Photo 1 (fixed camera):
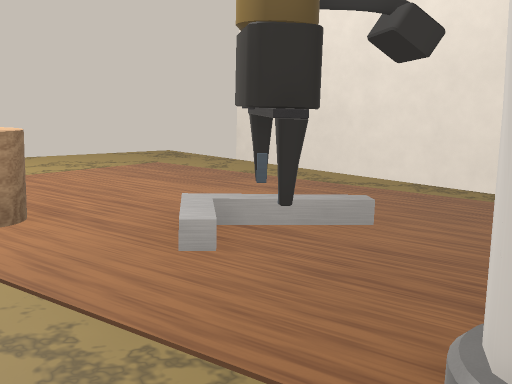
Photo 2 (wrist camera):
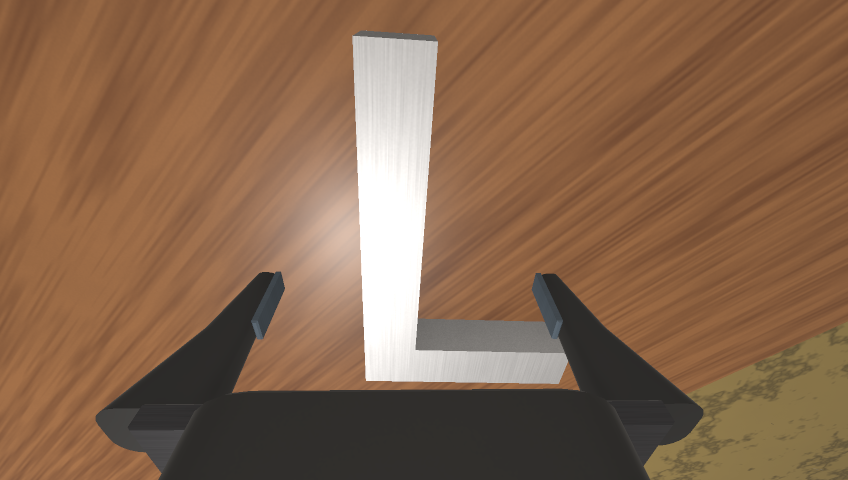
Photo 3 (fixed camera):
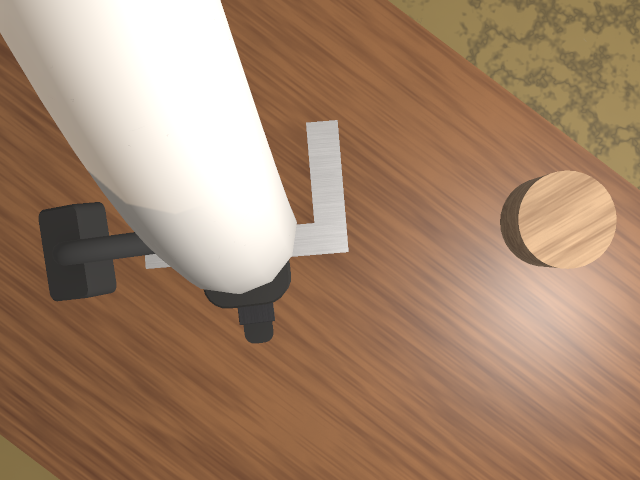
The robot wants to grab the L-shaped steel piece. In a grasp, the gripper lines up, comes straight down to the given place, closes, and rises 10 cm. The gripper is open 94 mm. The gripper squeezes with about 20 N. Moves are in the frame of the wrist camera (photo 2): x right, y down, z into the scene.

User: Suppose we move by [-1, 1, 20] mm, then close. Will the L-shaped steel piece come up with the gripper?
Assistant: Yes.

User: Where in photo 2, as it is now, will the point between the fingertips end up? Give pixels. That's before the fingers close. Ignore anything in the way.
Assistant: [410, 277]

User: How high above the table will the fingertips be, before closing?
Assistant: 8 mm
